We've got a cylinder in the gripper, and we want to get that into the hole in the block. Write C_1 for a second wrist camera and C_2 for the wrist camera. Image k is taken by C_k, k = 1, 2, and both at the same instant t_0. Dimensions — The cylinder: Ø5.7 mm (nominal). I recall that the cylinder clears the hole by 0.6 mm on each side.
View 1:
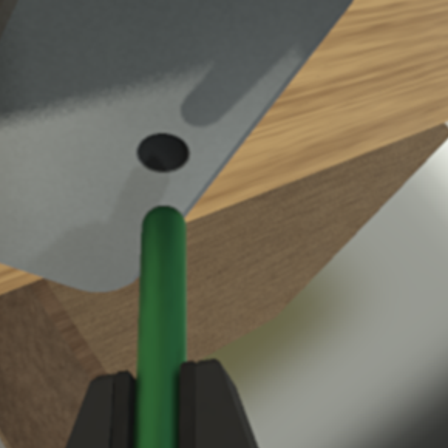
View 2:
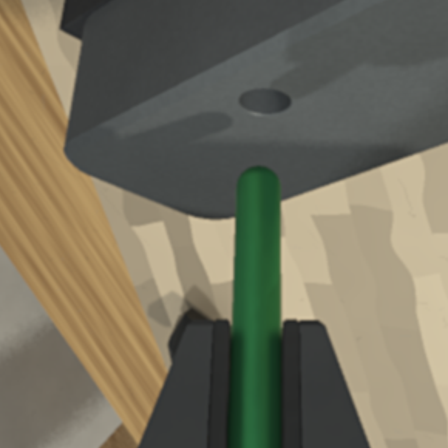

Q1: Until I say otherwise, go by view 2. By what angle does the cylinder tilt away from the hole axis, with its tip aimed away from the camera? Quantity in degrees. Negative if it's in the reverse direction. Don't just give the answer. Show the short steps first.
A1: If it were straight, the cylinder would be seen about 64° from end-on
It's seen about 55° from end-on
Its back end leans 64 - 55 = 9° toward the camera, so its tip points away from the camera
Final answer: +9
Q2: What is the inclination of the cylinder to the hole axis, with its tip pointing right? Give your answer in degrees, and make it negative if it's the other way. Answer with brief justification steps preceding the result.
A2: Tip at (258, 169)
30 mm back along its center line: (255, 401)
If it were straight, that would be at (248, 413)
The difference has a component of 6.8 px right
At about 9.22 px/mm, that's 6.8 / 9.22 = 0.7 mm
Its back end leans asin(0.7 / 30) = 1° that way, so its tip points left
Final answer: -1
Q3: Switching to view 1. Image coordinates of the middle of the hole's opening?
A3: (163, 153)
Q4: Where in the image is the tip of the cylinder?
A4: (164, 209)
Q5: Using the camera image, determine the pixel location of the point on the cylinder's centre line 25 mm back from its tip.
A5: (161, 397)
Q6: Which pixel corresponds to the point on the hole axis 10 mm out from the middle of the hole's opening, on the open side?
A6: (160, 206)
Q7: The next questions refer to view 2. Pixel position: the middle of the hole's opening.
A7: (265, 102)
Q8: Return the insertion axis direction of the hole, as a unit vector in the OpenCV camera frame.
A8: [0.01, -0.88, 0.48]
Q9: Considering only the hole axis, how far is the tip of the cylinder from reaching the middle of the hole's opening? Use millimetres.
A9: 10.2 mm
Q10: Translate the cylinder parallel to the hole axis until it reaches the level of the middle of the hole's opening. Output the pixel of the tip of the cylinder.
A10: (261, 100)
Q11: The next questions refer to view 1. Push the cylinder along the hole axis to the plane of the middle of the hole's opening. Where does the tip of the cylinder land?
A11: (167, 155)
